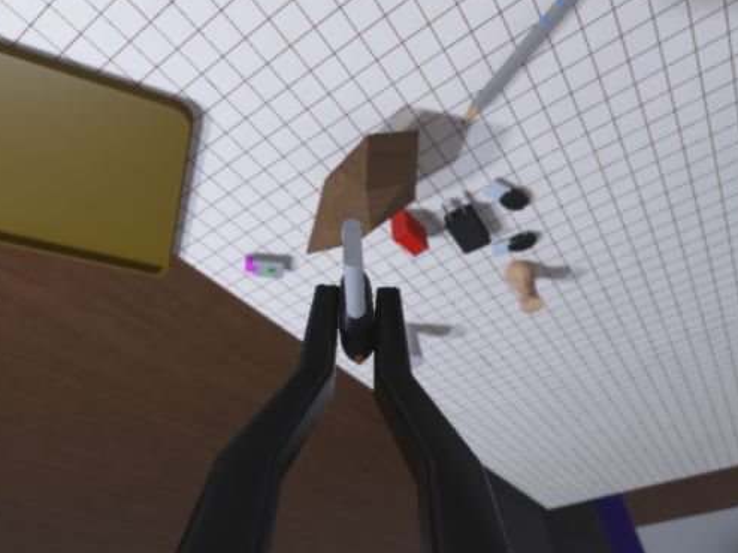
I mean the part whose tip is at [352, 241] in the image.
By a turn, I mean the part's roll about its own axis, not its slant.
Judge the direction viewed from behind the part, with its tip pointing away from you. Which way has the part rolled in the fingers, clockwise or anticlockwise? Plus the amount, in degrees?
Clockwise, 4°
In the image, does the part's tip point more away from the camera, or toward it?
Toward
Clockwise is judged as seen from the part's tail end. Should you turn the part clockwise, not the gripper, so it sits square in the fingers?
No
